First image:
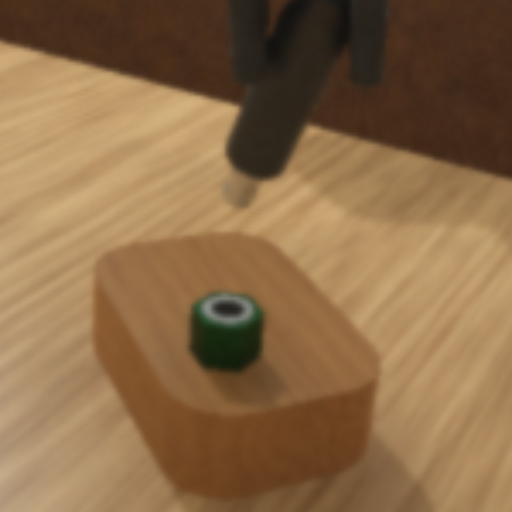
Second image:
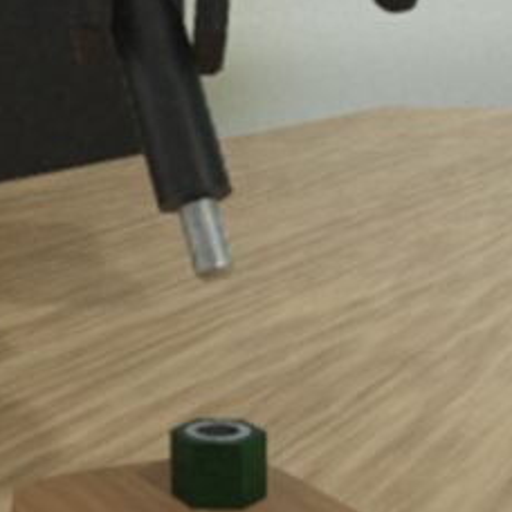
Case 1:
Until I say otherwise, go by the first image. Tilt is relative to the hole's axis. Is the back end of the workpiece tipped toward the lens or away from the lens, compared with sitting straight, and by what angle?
Toward the lens, 23°
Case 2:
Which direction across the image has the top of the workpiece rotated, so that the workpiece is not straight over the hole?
Right
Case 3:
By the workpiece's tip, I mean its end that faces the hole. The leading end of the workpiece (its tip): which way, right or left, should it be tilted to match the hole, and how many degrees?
Right, 14°
